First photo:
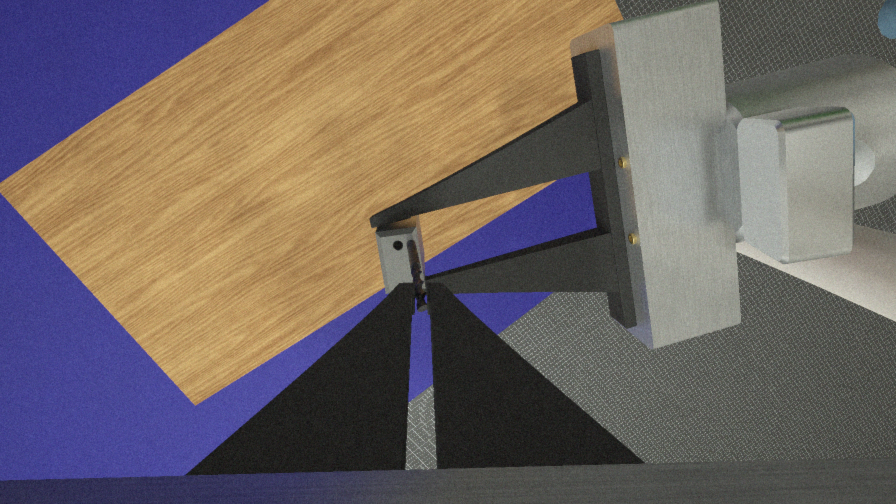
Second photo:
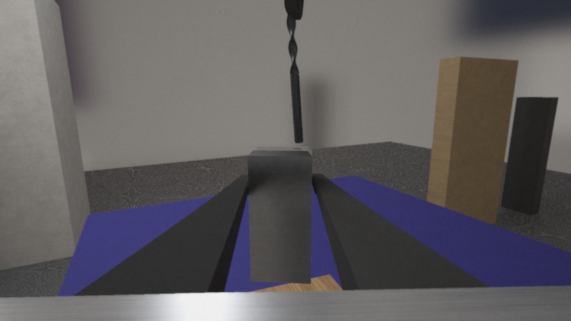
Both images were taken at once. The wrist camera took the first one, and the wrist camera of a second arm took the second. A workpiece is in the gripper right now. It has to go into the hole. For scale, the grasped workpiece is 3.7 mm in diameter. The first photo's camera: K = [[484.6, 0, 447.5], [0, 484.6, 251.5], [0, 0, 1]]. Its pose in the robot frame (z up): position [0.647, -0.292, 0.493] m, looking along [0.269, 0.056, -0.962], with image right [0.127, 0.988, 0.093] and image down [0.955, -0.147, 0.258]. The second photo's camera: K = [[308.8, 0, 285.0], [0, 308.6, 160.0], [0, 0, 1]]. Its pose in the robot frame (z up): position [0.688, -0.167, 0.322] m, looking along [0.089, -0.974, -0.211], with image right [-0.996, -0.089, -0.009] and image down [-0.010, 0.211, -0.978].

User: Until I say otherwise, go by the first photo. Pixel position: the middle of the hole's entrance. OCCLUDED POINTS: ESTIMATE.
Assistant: (397, 245)

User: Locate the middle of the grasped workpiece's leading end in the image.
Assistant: (411, 243)

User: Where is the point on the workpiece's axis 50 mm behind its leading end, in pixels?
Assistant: (420, 292)

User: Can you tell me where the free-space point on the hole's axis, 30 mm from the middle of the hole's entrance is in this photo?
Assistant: (394, 266)

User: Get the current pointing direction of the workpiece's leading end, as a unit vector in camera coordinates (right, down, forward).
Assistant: [-0.13, -0.31, 0.94]

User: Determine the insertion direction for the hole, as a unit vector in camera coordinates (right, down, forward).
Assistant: [-0.05, -0.26, 0.96]

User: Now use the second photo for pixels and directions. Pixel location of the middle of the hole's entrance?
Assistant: (297, 148)

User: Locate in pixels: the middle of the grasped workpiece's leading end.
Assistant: (299, 142)

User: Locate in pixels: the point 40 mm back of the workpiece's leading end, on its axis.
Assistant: (292, 42)

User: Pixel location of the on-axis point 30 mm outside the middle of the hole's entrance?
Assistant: (298, 78)

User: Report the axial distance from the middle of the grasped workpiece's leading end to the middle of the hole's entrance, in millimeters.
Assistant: 3 mm

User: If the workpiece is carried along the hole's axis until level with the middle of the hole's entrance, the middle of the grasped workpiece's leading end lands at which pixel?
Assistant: (299, 150)

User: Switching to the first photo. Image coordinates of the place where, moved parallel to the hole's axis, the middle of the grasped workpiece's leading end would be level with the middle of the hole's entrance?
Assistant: (411, 241)

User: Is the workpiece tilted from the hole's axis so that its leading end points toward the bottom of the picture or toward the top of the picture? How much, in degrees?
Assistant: up, 3°

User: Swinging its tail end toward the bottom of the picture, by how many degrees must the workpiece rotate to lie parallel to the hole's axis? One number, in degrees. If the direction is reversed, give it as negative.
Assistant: -3

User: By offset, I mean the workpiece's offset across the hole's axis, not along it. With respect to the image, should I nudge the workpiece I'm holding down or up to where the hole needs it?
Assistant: down

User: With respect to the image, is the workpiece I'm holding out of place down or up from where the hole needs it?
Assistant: up

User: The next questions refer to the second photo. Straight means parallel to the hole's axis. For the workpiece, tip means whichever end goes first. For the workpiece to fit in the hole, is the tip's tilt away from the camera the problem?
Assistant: Yes

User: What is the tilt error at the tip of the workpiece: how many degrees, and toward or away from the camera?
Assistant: 4° away from the camera
